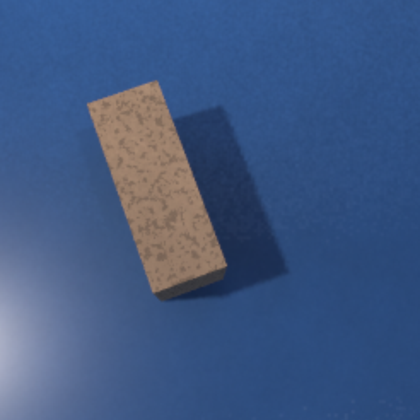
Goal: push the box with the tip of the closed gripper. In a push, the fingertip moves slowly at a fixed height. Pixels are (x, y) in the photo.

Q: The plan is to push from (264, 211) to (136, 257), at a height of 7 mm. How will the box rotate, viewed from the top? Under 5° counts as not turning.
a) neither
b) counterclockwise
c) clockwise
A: c
